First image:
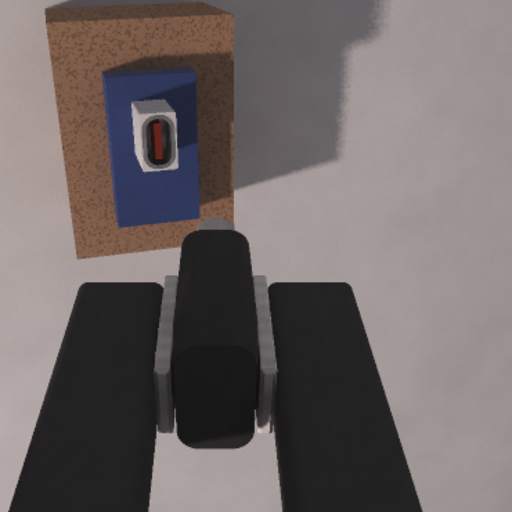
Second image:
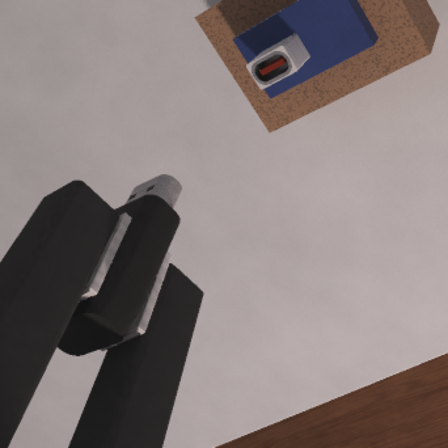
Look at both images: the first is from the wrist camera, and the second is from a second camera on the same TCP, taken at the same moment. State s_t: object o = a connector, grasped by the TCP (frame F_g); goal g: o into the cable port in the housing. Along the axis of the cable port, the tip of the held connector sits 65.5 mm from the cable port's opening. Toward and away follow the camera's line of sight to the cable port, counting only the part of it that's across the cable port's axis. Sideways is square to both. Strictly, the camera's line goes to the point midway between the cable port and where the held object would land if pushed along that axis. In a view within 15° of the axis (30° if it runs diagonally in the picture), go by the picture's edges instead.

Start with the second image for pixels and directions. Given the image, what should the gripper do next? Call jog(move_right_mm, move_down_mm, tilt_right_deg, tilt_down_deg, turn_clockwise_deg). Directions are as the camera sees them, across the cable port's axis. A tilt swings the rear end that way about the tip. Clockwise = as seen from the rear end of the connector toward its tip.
jog(1.1, -3.4, -7, -12, -1)
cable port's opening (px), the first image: (159, 142)
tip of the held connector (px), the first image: (215, 251)
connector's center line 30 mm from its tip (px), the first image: (215, 380)
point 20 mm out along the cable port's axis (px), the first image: (174, 168)
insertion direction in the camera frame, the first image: [-0.24, -0.44, 0.86]
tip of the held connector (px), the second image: (157, 189)
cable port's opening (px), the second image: (271, 68)
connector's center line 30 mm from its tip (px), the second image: (90, 318)
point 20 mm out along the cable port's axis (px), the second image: (246, 92)
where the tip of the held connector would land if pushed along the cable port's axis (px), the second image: (268, 78)
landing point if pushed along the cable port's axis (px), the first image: (148, 132)
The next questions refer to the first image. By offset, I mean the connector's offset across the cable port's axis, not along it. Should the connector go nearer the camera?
No
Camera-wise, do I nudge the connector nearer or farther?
farther
